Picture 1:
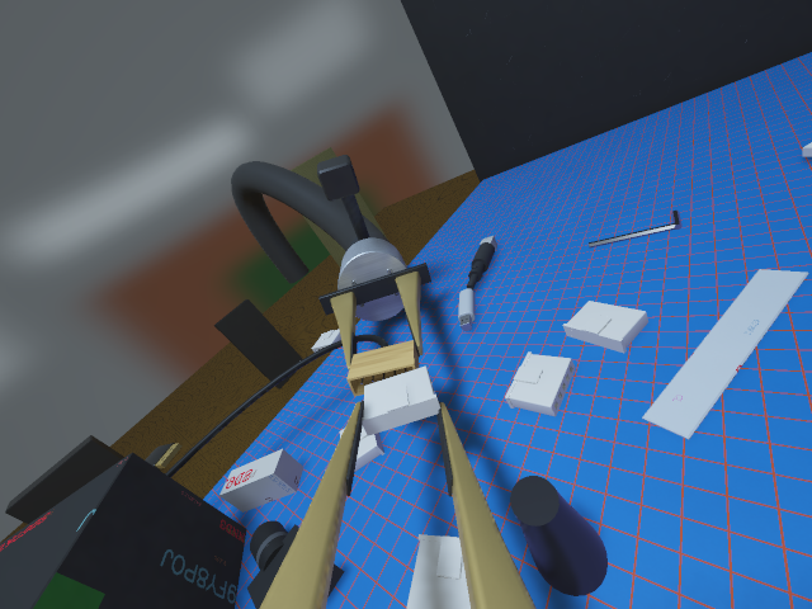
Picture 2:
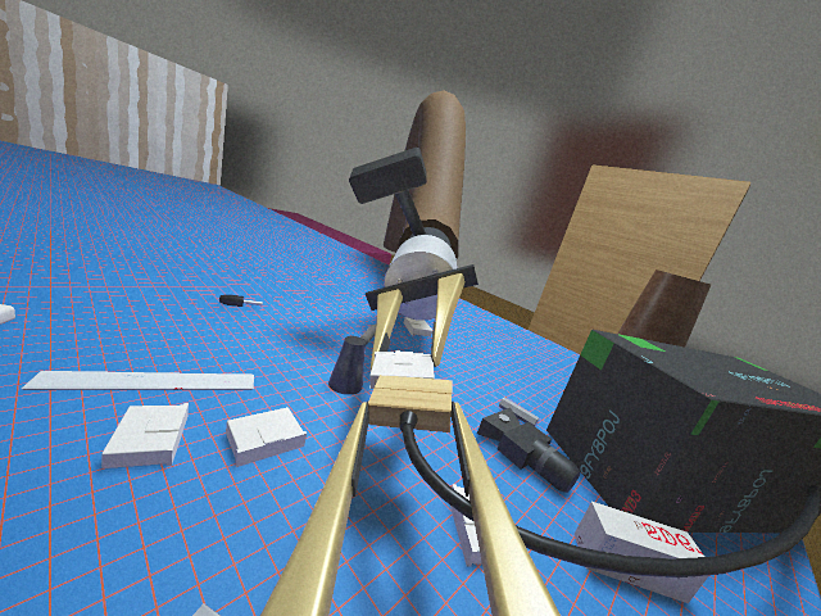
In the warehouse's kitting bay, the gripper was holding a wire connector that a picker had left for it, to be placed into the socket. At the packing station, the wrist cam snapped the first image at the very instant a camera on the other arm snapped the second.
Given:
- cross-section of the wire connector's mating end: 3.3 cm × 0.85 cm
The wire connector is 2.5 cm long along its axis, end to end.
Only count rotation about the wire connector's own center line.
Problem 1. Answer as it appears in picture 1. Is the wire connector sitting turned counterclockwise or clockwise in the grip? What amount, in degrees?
18.5° counterclockwise
